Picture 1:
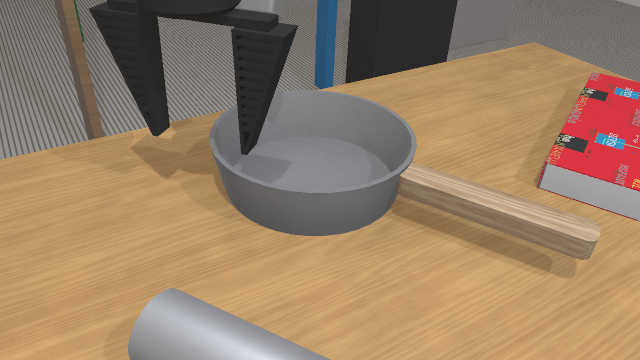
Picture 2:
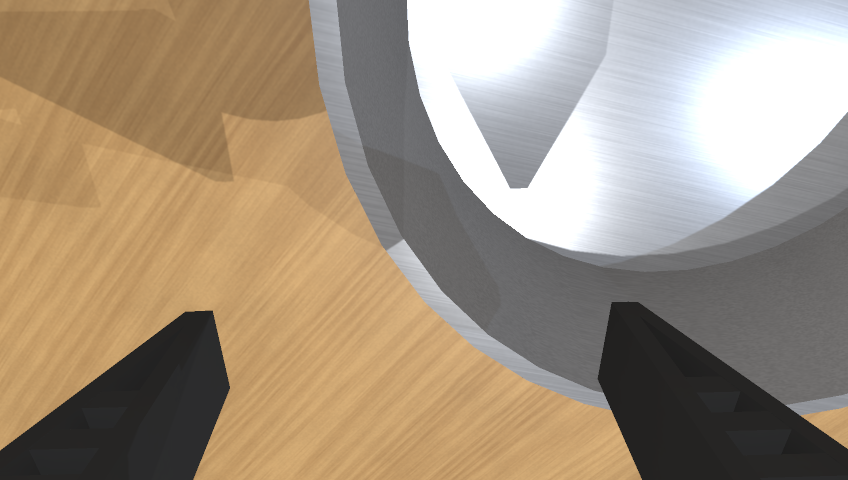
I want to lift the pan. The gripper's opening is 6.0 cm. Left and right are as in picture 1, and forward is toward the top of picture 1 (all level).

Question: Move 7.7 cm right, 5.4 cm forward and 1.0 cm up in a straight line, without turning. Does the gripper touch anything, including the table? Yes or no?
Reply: No
